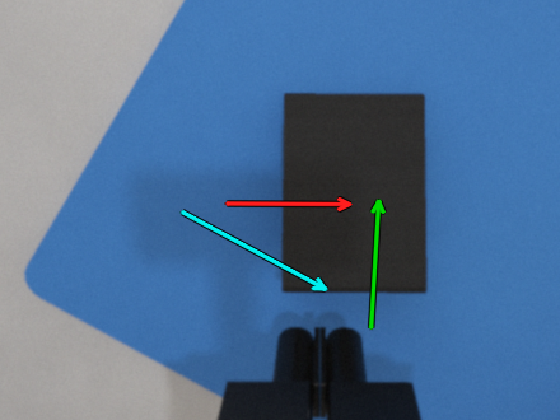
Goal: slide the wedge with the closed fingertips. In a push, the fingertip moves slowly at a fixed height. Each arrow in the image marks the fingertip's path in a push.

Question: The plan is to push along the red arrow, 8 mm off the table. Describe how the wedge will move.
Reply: It slides along with almost no turn.
